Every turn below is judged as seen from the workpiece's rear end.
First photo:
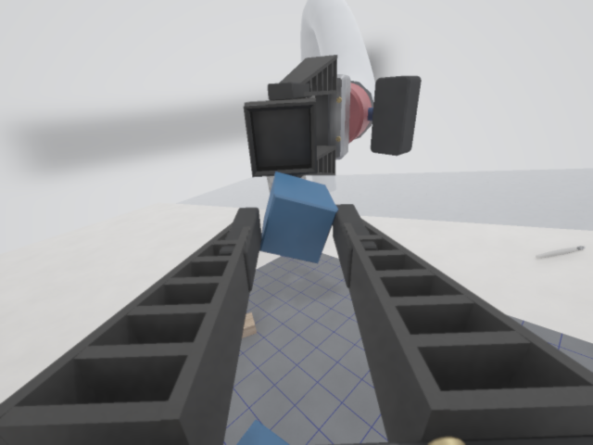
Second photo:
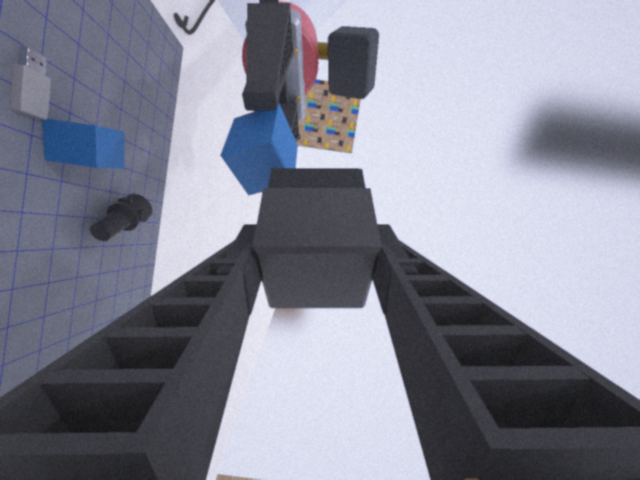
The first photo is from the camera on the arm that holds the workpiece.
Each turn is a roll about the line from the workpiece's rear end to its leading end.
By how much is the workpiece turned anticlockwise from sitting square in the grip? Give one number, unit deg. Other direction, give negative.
-18

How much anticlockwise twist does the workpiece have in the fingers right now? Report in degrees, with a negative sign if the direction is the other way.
-18
